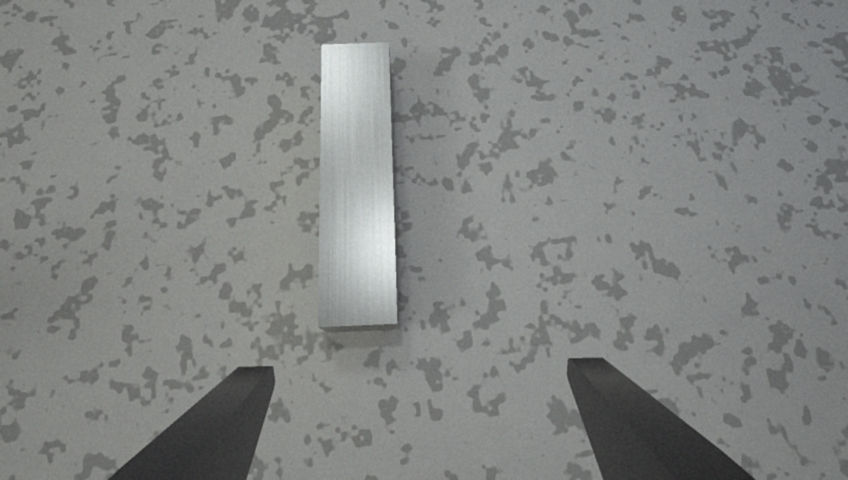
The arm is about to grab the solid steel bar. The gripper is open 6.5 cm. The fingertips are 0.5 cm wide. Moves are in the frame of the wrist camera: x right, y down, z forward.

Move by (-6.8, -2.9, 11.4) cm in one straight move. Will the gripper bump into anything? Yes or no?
Yes

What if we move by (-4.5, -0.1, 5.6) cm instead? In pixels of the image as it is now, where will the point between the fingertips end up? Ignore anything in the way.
(287, 322)

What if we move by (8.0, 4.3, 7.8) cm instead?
(632, 428)
